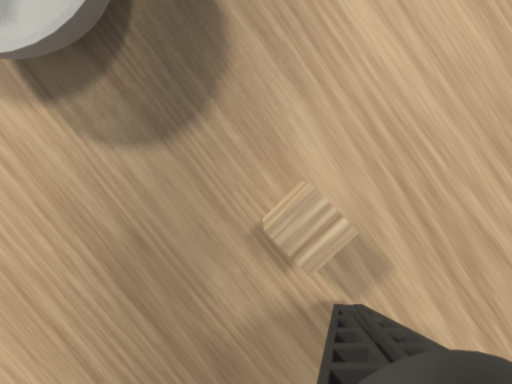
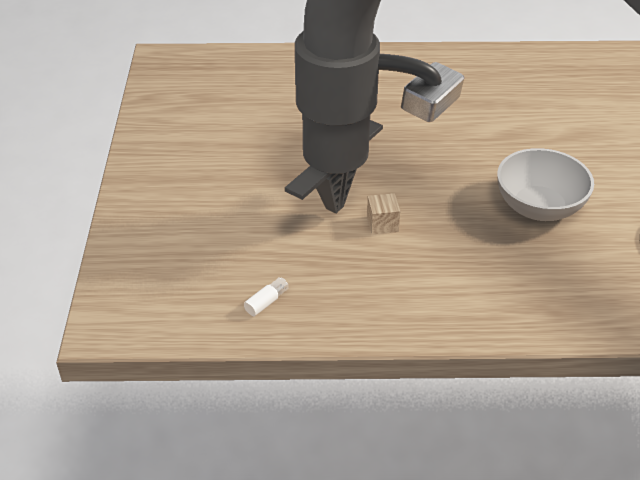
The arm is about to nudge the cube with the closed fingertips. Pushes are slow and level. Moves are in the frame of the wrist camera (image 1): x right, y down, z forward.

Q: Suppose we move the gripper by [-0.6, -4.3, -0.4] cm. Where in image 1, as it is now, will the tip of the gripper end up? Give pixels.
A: [338, 224]

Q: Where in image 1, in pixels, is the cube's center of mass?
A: [305, 224]

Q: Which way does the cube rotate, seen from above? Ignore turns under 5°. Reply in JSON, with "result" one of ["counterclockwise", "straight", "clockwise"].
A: {"result": "counterclockwise"}
